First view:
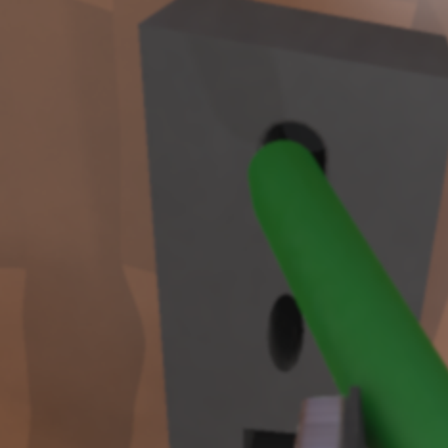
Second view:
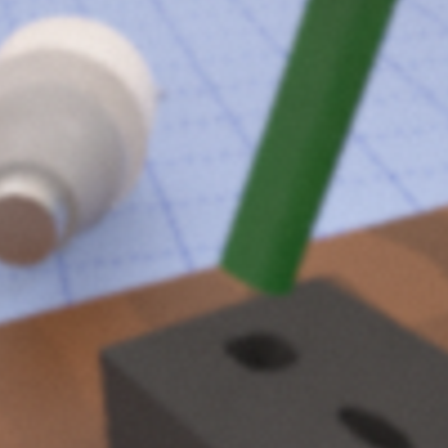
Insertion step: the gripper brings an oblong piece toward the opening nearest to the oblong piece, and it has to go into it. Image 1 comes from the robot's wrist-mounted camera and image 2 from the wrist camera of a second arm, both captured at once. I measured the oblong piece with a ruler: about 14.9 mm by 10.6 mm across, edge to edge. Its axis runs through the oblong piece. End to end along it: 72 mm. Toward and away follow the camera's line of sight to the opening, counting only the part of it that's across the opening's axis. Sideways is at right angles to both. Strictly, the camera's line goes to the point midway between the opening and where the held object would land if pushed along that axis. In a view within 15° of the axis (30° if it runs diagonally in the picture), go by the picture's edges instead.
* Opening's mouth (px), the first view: (292, 169)
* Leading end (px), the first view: (284, 188)
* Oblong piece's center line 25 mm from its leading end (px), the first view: (332, 274)
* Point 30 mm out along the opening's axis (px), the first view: (271, 240)
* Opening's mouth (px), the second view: (260, 350)
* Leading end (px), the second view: (254, 277)
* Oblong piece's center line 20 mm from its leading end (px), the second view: (292, 170)
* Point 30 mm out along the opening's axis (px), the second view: (257, 194)
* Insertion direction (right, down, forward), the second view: [0.10, 0.86, 0.51]
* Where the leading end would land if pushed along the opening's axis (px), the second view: (256, 346)
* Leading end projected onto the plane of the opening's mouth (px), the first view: (293, 159)
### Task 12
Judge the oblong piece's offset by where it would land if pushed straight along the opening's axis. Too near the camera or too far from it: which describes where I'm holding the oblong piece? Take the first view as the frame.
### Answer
Too near the camera.
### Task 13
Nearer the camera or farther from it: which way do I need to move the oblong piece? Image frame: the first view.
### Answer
Farther from it.
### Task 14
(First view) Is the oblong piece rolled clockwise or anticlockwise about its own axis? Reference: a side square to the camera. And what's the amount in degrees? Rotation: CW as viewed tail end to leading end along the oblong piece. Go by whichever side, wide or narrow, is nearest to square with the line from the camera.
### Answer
20° clockwise
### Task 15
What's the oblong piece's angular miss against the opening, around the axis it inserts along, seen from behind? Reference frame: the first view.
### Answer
10 degrees counterclockwise
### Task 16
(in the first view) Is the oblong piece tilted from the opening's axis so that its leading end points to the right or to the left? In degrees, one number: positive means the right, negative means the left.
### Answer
-21
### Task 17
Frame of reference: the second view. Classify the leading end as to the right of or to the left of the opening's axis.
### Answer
Left
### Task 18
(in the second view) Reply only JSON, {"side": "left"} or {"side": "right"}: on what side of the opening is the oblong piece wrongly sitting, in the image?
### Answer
{"side": "left"}
